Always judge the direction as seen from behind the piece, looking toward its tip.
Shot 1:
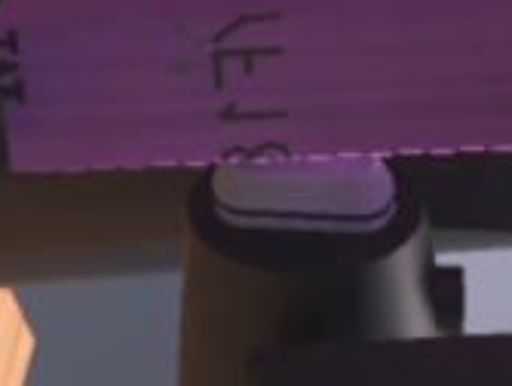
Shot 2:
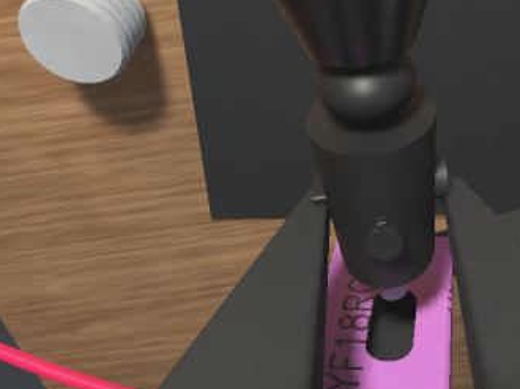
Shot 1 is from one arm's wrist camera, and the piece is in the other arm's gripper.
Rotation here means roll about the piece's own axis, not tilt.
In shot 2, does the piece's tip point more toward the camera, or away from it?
away
